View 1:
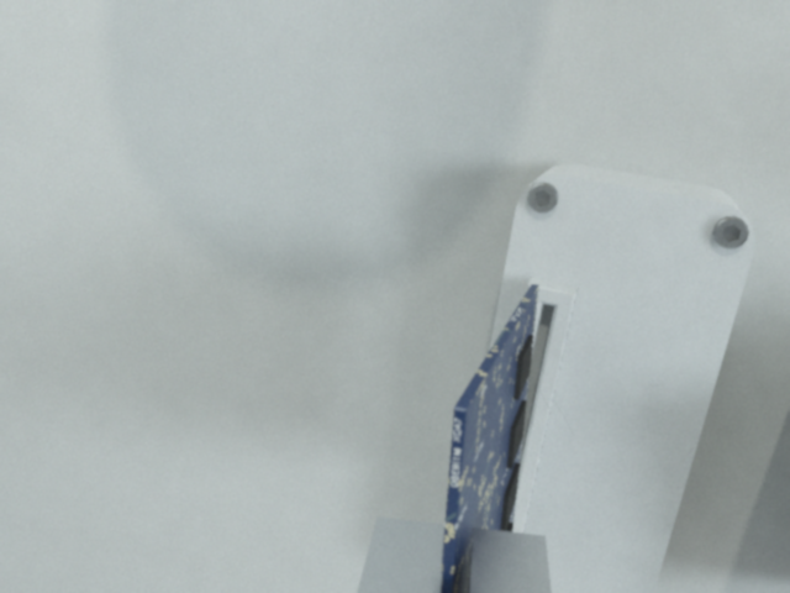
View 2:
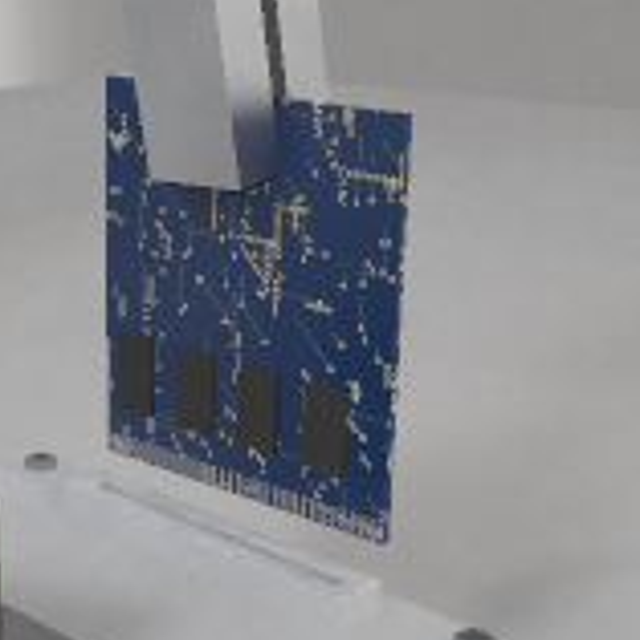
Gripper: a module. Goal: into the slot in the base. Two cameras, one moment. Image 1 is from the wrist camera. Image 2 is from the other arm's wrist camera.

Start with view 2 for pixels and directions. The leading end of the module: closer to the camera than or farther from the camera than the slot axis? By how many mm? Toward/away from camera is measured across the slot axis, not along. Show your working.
View 2: leading end at x=238, y=493, slot at x=209, y=526
View 1: leading end at x=521, y=421, slot at x=521, y=433
Let g be the gap along the axis, d the offset away from view 2's camera, and s the offset to the right in view 2
s ≈ 4.9 mm
In view 2 it looks 5.8 mm out along the axis: 0.92 g + 0.39 d = 5.8
In view 1 it looks -0.9 mm across the axis (right is positive): -0.6 d - 0.8 s = -0.9
Solving: g = 8.4 mm, d = -5.0 mm
=> closer, 5.0 mm

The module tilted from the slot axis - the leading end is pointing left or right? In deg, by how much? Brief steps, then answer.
Leading end at x=238, y=493
50 mm back along its center line: x=244, y=213
If it were straight, that would be at x=239, y=212
The difference has a component of 4.8 px right
At about 6.09 px/mm, that's 4.8 / 6.09 = 0.8 mm
Its tail end leans asin(0.8 / 50) = 1° that way, so its leading end points left
=> left, 1°

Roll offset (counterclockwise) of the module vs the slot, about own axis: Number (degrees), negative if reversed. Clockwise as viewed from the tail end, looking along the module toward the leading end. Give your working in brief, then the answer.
Across its leading end, its midline runs from x=114, y=450 to x=380, y=542
Matched to the slot, that would run from x=125, y=446 to x=369, y=547
So it's rolled about 5° counterclockwise
=> 5
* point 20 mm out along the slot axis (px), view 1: x=506, y=473
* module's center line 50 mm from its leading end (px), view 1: x=473, y=544
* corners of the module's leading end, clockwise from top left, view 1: x=531, y=288, x=538, y=289, x=511, y=541, x=504, y=540
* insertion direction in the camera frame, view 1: [0.31, -0.25, 0.92]
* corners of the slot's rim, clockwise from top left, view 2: x=91, y=481, x=102, y=478, x=348, y=579, x=337, y=584
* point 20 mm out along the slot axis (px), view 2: x=209, y=421
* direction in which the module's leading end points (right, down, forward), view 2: [-0.01, 0.95, 0.31]
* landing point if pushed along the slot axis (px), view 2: x=237, y=538
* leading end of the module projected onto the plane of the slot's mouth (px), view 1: x=526, y=406
